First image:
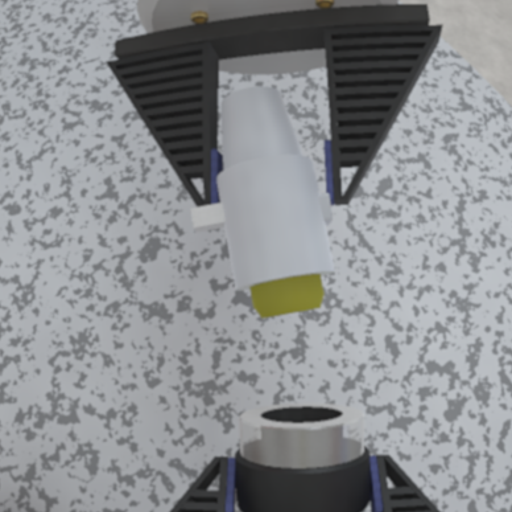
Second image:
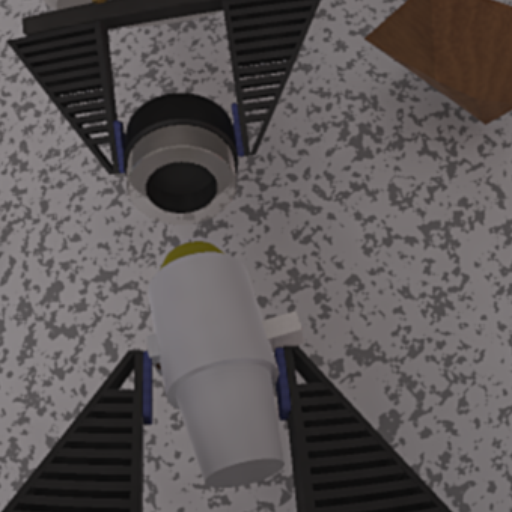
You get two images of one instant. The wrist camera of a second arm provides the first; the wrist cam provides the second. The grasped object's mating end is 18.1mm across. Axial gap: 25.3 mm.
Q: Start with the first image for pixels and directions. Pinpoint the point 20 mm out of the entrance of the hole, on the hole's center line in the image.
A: (300, 334)
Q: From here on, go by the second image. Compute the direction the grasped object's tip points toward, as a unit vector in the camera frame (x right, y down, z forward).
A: [-0.17, -0.67, 0.73]
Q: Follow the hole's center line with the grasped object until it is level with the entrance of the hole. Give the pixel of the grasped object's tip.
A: (189, 191)
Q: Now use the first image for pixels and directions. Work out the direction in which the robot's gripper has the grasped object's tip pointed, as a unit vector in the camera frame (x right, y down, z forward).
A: [0.18, 0.98, -0.02]
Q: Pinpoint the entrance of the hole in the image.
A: (301, 414)
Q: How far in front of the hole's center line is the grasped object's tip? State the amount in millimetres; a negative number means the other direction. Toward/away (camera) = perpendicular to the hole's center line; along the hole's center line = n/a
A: -1.5
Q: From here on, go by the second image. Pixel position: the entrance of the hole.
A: (181, 188)
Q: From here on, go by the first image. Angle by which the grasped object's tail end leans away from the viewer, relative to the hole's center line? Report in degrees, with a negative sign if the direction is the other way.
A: 1
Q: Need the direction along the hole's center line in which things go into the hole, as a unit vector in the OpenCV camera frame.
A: [0.03, 1.00, 0.00]
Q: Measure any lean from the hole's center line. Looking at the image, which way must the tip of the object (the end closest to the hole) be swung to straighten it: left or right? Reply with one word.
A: left
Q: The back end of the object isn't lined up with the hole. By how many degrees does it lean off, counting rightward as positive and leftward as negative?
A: -9°
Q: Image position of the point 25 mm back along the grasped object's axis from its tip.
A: (273, 216)
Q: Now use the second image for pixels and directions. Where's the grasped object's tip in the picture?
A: (192, 260)
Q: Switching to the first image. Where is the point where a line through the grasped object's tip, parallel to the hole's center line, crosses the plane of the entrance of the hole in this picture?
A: (293, 413)
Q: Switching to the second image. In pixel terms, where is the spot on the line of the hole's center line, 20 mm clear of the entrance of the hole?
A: (183, 242)
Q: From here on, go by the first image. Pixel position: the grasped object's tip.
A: (291, 313)
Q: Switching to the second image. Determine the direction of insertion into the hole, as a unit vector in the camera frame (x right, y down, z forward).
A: [-0.02, -0.69, 0.73]
